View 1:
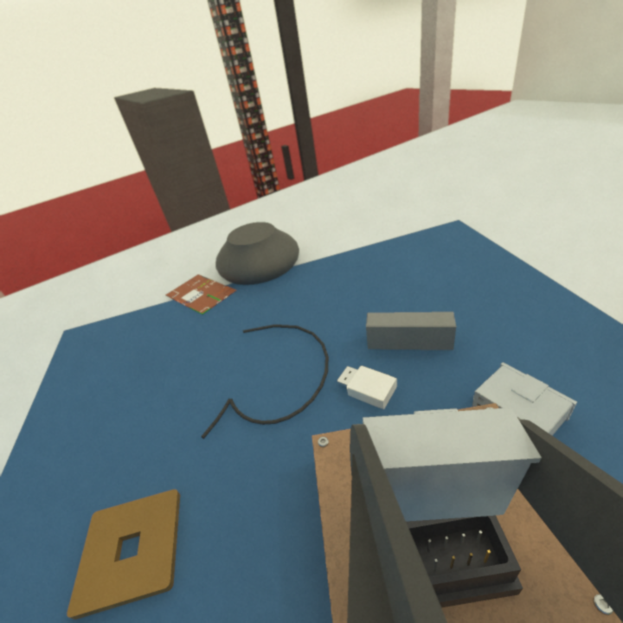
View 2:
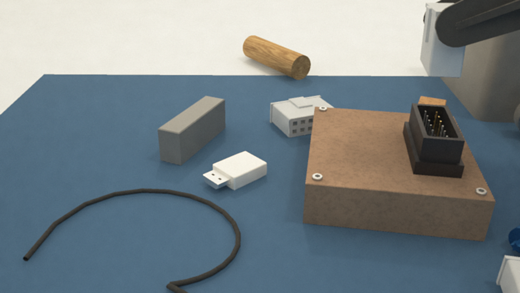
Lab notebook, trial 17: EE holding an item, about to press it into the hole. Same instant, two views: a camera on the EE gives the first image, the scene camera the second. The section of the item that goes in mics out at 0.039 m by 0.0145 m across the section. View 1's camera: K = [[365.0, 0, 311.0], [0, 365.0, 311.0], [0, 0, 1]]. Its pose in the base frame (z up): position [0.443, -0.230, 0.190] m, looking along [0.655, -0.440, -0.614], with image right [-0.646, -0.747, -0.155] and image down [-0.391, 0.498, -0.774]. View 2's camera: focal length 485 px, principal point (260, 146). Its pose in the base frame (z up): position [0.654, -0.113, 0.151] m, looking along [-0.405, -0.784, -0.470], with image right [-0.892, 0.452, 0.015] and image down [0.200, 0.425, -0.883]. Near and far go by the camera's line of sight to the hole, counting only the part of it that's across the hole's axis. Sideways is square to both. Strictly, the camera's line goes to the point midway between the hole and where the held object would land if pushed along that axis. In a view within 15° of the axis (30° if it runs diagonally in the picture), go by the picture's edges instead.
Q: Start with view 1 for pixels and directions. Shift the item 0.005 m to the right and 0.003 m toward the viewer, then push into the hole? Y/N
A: No. Swing the item's upper end 4° to the left and 4° toward the viewer, pivoting on its lower end. Turn it 3° anticlockwise, as seen from its upper end. Then make that move, and slide it straight in.

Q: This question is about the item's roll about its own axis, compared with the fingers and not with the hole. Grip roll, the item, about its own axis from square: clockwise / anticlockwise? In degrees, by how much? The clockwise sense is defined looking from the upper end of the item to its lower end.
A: 0°

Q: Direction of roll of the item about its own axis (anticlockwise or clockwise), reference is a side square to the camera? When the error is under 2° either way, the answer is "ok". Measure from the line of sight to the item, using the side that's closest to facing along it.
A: anticlockwise

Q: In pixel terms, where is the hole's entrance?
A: (441, 547)

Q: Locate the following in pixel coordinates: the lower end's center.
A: (430, 494)

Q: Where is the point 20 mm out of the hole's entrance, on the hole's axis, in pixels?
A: (445, 522)

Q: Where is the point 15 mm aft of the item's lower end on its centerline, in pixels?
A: (438, 466)

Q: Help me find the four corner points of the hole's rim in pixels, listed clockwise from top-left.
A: (379, 533), (488, 514), (510, 562), (390, 582)

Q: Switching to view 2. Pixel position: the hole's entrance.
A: (436, 120)

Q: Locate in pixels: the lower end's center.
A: (438, 67)

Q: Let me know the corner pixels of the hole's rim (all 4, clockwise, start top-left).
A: (416, 104), (444, 106), (458, 138), (427, 136)

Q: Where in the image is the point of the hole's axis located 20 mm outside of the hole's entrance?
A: (443, 84)

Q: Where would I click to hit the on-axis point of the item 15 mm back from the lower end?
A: (443, 37)

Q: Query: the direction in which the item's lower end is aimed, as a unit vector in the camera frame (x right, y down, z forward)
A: [0.00, 0.93, 0.37]

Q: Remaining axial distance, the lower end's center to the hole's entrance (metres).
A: 0.030 m

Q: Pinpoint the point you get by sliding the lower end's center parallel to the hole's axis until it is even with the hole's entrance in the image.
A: (428, 122)

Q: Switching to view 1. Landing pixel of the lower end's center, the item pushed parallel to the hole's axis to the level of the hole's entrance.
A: (427, 533)
